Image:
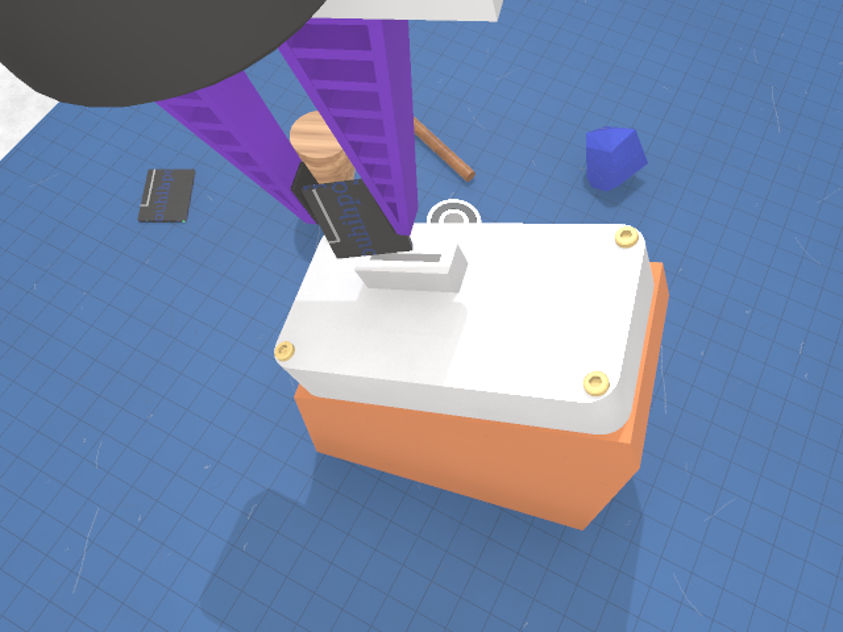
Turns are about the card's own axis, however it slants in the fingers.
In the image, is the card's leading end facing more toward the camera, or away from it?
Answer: away

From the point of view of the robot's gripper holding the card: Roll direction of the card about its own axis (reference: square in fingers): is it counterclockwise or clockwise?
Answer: counterclockwise

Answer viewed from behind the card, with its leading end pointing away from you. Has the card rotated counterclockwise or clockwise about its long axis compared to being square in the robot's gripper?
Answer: counterclockwise
